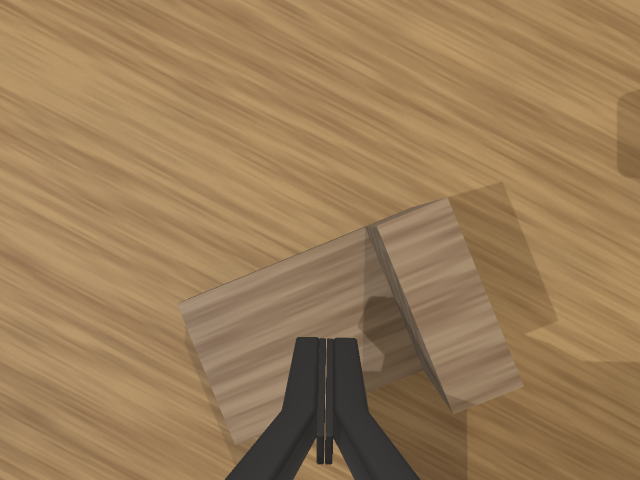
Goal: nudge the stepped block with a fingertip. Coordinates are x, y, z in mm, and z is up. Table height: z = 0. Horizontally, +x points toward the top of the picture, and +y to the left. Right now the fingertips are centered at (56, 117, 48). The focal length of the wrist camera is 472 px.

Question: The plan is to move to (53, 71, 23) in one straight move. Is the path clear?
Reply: No
